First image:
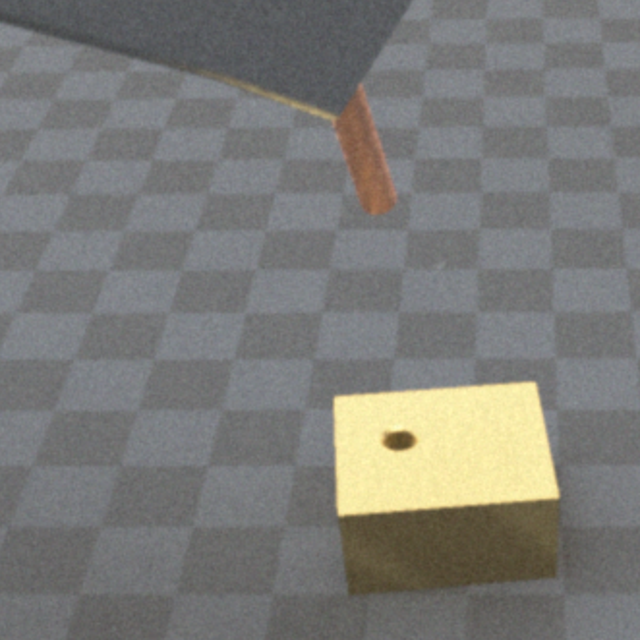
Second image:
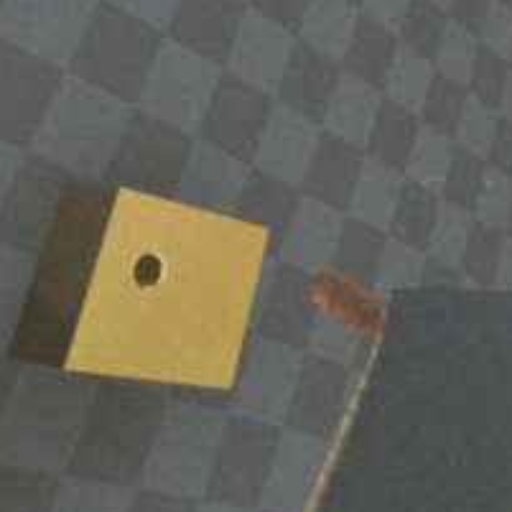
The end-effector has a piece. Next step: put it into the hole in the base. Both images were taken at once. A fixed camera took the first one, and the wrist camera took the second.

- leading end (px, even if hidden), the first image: (379, 203)
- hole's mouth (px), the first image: (399, 438)
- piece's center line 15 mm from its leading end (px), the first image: (356, 133)
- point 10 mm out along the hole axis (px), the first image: (396, 394)
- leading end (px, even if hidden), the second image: (323, 283)
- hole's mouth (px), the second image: (150, 270)
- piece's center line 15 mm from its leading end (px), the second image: (370, 317)
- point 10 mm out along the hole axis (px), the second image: (182, 273)
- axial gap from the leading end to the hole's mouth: 47 mm
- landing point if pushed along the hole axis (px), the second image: (150, 266)
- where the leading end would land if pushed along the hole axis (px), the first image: (398, 436)
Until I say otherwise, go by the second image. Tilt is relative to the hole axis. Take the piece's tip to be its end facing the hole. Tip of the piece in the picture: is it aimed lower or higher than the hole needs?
higher
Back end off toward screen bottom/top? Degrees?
Toward screen bottom, 16°
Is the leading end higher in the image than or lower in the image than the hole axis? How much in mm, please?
higher, 1 mm
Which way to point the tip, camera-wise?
Toward the camera.
